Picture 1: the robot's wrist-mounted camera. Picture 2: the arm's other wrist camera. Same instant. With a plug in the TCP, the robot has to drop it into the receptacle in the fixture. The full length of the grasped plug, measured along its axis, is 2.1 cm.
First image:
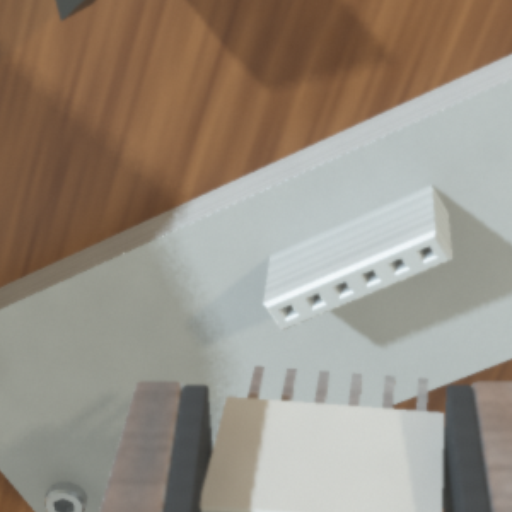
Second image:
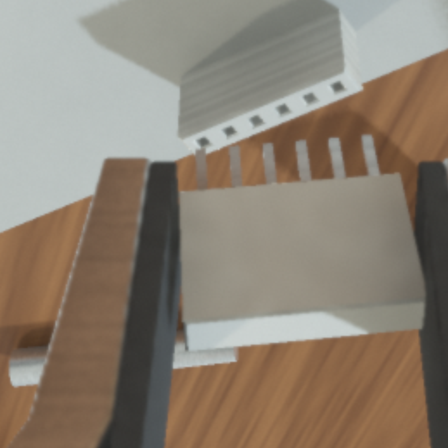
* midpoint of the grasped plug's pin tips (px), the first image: (340, 376)
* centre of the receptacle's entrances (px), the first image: (356, 283)
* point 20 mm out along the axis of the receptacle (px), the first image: (352, 410)
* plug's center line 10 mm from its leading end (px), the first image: (331, 445)
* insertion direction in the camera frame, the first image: [0.04, -0.41, 0.91]
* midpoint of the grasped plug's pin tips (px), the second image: (284, 145)
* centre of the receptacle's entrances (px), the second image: (269, 116)
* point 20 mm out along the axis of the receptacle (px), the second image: (273, 268)
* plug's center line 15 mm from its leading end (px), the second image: (299, 268)
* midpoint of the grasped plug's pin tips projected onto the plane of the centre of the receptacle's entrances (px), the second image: (281, 82)
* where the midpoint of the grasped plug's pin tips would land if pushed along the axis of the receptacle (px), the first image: (343, 322)

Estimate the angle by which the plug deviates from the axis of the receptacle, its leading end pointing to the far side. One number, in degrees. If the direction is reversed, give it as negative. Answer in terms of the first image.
-0.6

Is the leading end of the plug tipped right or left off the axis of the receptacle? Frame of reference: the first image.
right

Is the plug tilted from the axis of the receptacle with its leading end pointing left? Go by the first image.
no

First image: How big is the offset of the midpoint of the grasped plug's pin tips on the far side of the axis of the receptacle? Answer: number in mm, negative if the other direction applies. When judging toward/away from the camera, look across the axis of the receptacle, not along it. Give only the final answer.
+5.4

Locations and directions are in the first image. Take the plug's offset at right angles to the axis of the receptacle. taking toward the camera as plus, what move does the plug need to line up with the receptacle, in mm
+5.4 mm

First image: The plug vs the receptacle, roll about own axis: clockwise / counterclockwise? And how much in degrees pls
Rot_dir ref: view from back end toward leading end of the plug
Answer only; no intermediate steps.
clockwise, 28.7°

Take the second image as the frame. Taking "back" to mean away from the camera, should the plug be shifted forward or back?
back

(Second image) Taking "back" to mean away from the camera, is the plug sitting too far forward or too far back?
too far forward
